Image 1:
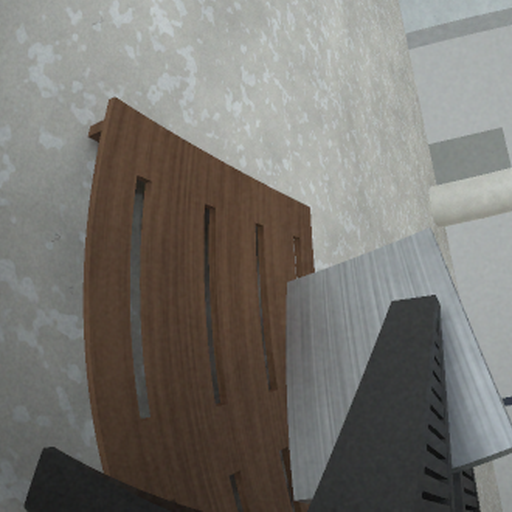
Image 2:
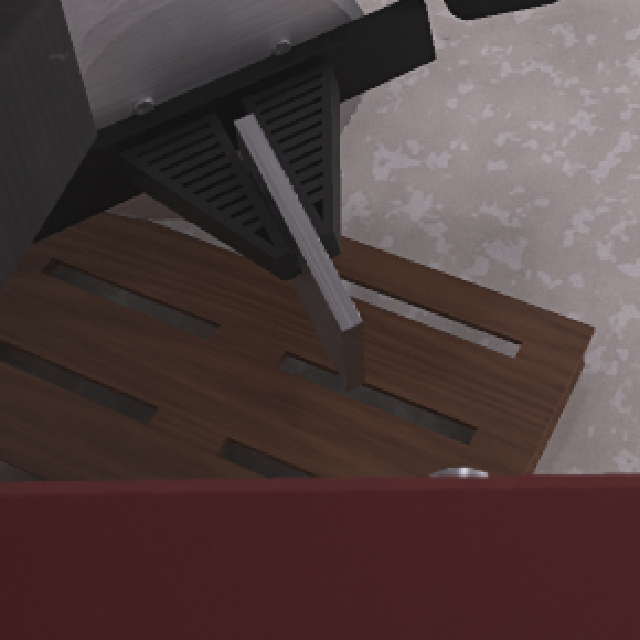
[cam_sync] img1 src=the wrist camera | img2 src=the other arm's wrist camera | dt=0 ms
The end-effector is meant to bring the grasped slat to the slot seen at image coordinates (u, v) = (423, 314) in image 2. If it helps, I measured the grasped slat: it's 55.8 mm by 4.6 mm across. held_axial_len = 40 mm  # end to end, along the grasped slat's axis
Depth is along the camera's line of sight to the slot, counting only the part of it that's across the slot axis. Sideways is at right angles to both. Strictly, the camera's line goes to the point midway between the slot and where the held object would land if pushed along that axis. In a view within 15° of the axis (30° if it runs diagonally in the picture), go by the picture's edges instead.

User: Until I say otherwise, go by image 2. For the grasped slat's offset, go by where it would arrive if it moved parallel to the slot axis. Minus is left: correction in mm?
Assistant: 25.6 mm
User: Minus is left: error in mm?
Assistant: -25.6 mm
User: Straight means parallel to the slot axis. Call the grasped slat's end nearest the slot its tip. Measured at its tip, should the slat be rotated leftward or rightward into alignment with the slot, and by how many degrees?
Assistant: Rightward, 5.5°
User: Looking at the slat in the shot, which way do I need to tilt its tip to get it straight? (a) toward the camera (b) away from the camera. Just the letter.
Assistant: a
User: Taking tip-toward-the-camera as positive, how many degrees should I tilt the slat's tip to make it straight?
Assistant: 13.3 degrees
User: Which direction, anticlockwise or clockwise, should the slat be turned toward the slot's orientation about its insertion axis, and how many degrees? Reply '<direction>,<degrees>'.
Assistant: anticlockwise,34.3
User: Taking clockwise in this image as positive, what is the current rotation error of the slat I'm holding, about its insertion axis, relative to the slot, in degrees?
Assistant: +34.3°
